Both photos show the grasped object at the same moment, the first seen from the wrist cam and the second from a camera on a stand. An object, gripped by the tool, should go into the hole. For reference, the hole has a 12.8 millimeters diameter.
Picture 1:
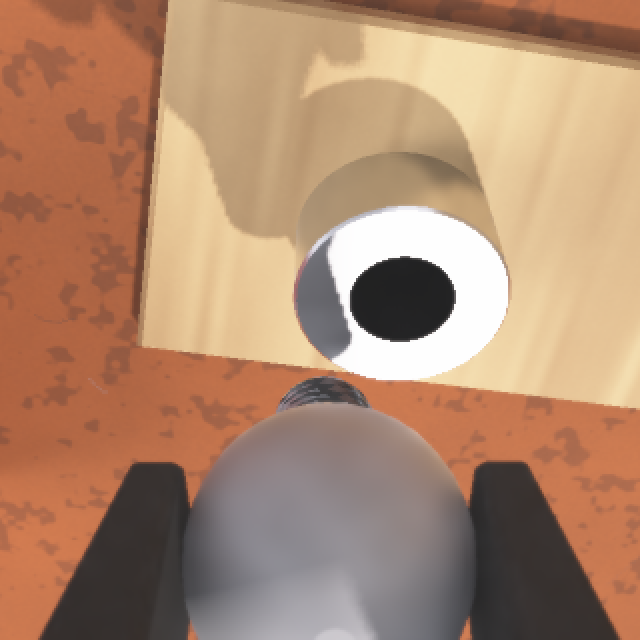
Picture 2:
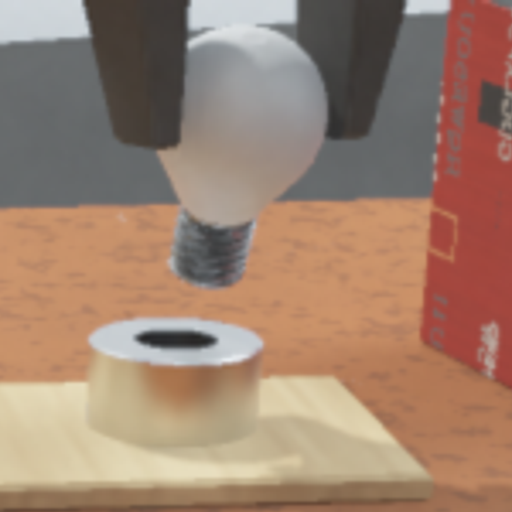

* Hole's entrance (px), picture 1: [402, 300]
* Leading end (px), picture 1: [323, 421]
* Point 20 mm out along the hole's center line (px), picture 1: [418, 426]
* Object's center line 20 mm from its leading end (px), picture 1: [327, 510]
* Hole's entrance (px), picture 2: [176, 339]
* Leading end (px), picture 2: [206, 269]
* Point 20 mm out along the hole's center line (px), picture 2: [183, 207]
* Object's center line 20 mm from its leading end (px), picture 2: [229, 157]
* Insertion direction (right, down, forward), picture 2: [0.01, 0.92, 0.40]
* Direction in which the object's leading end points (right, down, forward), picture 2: [-0.05, 0.72, 0.69]
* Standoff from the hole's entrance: 7.3 mm
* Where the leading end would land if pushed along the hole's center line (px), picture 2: [203, 315]
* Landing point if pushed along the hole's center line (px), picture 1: [323, 378]
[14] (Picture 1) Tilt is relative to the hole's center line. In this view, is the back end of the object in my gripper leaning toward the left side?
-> No
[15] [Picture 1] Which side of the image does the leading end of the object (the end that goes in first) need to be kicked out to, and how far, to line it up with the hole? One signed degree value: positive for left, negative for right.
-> -3°
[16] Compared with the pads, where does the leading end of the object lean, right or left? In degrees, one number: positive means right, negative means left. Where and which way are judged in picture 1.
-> -2
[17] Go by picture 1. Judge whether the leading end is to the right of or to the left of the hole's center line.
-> Left
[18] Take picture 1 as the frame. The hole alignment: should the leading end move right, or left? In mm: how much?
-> 10.2 mm right
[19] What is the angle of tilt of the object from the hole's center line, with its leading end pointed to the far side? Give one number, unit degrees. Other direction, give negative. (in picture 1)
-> +21
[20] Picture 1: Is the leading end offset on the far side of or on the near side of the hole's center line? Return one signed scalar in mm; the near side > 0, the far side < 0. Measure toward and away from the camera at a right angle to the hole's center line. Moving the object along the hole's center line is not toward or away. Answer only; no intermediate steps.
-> -11.6
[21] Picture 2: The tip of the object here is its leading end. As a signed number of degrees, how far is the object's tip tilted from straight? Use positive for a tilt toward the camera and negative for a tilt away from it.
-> -20°
